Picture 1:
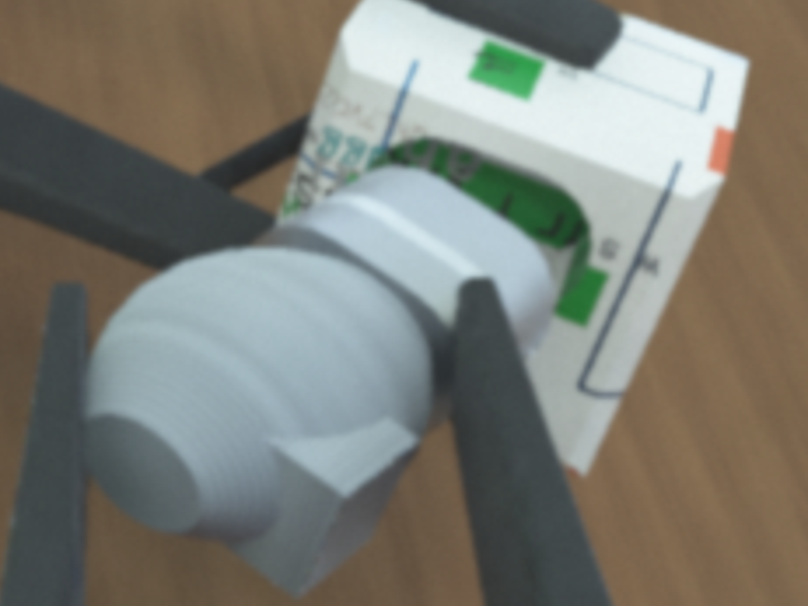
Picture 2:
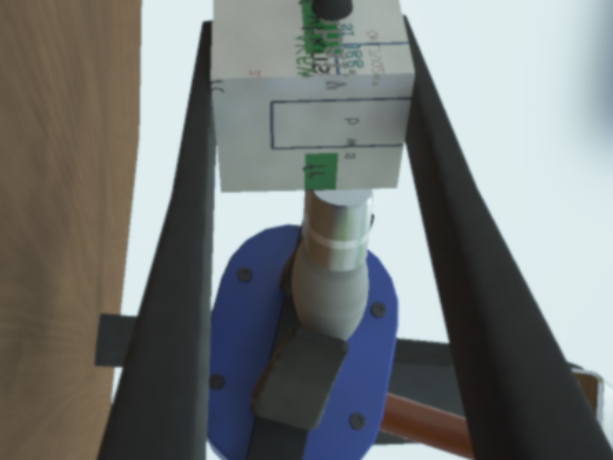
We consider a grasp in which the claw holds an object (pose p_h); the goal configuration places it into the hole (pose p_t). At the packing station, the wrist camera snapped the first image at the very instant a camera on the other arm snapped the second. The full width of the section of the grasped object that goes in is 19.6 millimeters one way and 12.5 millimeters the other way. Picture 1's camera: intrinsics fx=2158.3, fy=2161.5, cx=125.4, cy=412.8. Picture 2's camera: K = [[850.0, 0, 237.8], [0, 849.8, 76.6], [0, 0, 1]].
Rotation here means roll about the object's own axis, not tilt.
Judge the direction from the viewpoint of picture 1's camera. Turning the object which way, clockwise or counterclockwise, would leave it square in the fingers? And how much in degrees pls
Counterclockwise, 21°
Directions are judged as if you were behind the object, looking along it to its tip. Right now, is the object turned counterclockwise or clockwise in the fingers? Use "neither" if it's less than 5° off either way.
Clockwise
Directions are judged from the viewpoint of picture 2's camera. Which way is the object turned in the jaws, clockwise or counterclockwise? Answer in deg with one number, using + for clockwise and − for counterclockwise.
-21
